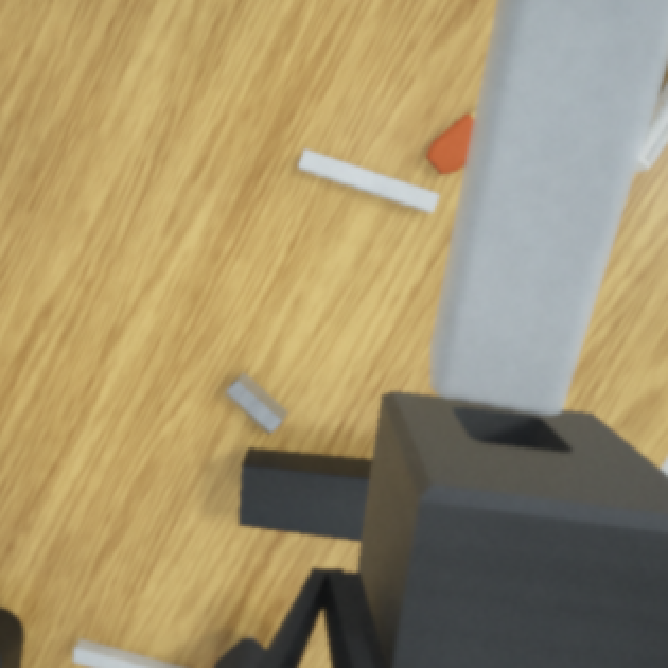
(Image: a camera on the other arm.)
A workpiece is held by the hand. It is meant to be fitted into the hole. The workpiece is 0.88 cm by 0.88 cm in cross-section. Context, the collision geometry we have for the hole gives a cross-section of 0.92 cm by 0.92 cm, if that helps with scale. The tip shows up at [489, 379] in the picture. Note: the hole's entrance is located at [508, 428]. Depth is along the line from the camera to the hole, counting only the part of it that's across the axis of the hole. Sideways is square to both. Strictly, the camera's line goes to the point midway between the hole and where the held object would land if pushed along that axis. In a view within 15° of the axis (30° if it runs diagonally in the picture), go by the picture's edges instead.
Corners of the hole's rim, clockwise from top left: [449, 405], [540, 416], [577, 454], [472, 441]
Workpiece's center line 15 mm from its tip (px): [536, 184]
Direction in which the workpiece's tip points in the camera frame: [-0.04, 0.92, 0.40]
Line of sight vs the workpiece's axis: 63.8°
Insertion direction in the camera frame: [-0.07, 0.97, 0.22]
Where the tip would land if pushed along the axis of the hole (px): [471, 480]
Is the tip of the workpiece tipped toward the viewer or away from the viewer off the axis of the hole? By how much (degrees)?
10.4° away
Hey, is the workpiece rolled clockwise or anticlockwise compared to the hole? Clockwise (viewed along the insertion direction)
Clockwise
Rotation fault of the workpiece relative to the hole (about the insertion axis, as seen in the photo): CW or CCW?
CW
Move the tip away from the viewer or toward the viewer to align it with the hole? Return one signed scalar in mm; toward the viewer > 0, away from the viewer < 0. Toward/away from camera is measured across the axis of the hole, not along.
-14.1
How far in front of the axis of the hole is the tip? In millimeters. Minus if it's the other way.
14.1
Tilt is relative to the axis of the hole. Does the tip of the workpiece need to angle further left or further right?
Further right
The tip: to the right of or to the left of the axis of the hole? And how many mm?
2.1 mm left
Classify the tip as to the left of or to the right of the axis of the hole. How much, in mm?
2.1 mm left
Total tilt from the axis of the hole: 10.8°
